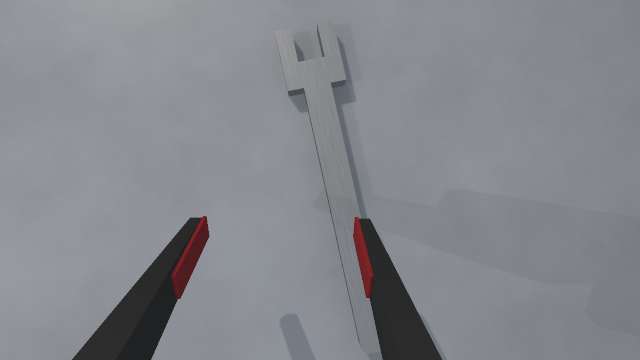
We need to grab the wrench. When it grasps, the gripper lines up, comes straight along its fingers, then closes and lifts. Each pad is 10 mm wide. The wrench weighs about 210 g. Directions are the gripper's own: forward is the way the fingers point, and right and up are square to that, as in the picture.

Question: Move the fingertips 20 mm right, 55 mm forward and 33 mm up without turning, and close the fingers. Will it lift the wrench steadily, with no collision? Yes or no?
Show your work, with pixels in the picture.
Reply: Open fingertips: (268, 115) and (382, 117)
Their height above the table: 13 mm
Way in: clear.
Between the pads: nothing. They close 2 mm short of it.
Answer: No
